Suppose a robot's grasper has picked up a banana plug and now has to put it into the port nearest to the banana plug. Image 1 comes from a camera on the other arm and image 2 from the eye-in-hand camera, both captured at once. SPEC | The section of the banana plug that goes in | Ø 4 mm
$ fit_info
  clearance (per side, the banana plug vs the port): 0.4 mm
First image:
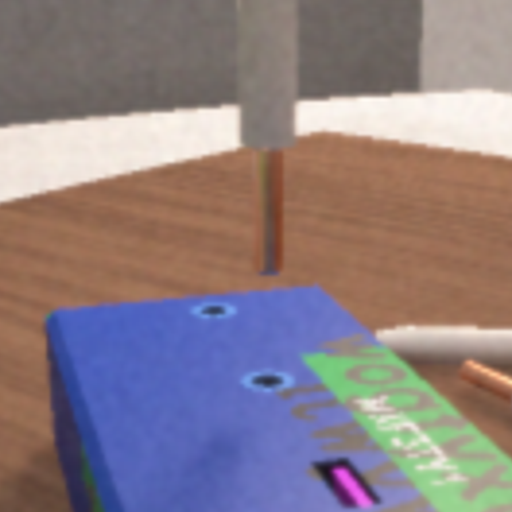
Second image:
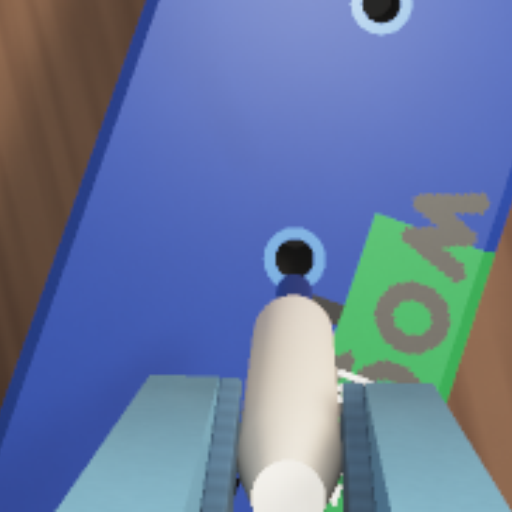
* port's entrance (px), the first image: [267, 381]
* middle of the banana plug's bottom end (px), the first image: [268, 272]
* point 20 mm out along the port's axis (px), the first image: [267, 245]
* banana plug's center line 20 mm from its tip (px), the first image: [267, 129]
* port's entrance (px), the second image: [294, 258]
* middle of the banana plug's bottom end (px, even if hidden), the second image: [294, 291]
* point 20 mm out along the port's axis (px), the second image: [293, 299]
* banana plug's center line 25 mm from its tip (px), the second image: [292, 357]
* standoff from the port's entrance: 16 mm
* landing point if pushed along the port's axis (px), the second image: [295, 259]
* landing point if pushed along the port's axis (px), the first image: [268, 381]
